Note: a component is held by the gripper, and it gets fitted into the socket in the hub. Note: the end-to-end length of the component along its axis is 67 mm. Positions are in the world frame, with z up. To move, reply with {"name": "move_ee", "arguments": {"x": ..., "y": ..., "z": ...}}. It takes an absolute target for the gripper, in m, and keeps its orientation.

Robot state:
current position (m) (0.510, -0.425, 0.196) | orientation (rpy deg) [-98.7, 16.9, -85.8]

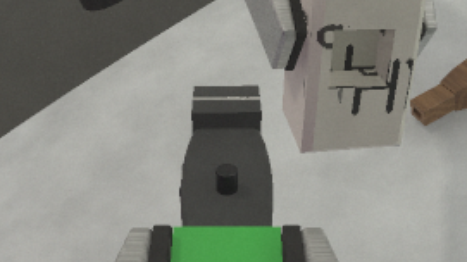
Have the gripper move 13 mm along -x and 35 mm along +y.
{"name": "move_ee", "arguments": {"x": 0.497, "y": -0.390, "z": 0.196}}
